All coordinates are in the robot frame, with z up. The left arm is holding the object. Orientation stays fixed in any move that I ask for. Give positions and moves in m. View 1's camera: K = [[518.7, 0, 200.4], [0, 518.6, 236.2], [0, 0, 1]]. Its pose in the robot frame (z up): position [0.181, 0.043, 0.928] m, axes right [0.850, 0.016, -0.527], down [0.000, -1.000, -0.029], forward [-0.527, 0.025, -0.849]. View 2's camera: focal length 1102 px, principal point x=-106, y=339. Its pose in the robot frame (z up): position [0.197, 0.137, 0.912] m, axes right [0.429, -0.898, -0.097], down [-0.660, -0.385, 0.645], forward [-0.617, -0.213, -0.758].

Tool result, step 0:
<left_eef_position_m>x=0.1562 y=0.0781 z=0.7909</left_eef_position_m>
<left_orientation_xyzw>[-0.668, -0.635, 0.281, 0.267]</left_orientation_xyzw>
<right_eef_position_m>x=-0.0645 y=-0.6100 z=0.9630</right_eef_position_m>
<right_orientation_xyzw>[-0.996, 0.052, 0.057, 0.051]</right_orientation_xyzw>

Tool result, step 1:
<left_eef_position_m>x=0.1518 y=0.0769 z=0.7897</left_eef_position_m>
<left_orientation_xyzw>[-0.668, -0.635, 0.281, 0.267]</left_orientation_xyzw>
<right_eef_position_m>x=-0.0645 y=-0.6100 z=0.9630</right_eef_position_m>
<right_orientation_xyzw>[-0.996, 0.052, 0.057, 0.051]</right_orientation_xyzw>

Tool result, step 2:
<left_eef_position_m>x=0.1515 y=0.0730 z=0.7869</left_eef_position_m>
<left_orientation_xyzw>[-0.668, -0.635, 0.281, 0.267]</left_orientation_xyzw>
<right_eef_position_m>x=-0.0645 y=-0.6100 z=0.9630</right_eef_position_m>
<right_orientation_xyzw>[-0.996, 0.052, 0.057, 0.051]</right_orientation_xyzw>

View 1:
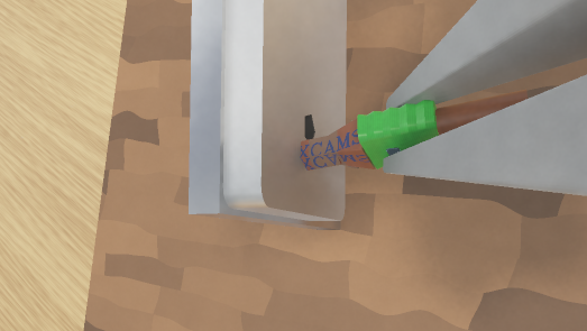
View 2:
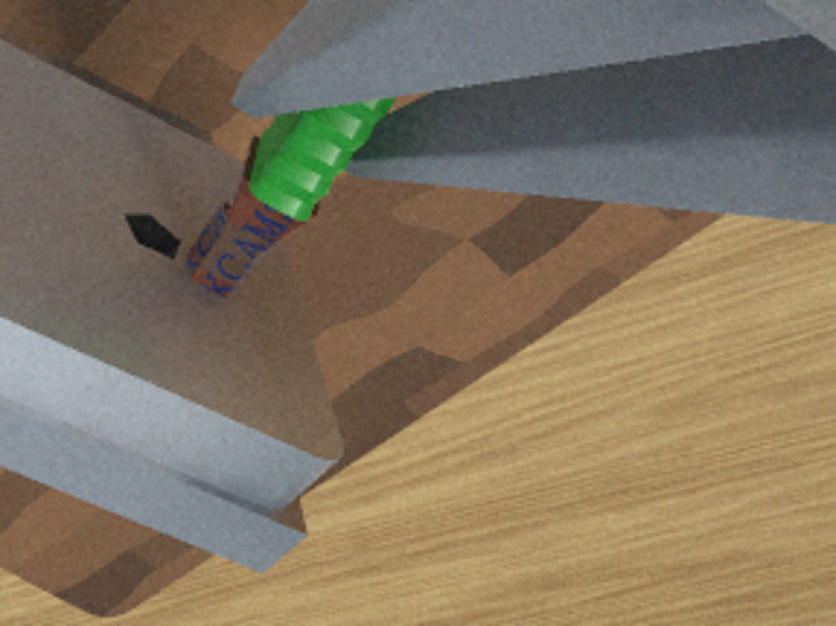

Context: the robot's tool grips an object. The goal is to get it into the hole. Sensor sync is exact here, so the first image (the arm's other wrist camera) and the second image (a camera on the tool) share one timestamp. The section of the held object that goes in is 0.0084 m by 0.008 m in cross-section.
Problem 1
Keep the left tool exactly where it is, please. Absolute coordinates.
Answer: x=0.1515 y=0.0730 z=0.7869
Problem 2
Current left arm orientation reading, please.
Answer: [-0.668, -0.635, 0.281, 0.267]
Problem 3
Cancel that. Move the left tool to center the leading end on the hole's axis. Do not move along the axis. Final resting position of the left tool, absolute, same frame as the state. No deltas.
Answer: x=0.1515 y=0.0814 z=0.7823
